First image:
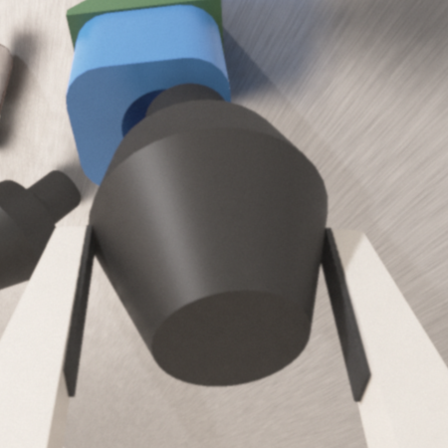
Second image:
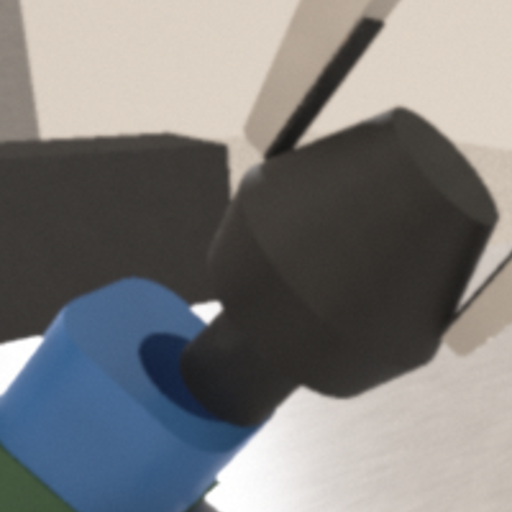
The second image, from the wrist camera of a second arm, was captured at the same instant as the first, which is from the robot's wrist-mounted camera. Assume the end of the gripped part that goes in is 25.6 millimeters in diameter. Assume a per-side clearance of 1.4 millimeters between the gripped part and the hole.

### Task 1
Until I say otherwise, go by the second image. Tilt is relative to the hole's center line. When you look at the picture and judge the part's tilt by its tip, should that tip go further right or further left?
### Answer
The tip should go further right.
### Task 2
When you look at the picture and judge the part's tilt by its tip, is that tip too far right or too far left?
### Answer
The tip is too far left.
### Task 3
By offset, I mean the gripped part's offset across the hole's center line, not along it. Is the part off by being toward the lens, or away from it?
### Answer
Away from the lens, 2.8 mm.
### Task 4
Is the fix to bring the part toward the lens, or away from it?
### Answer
Toward the lens, 2.8 mm.
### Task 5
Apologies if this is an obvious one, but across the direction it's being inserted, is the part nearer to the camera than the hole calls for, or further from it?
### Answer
further
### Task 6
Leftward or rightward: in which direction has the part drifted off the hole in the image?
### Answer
Rightward
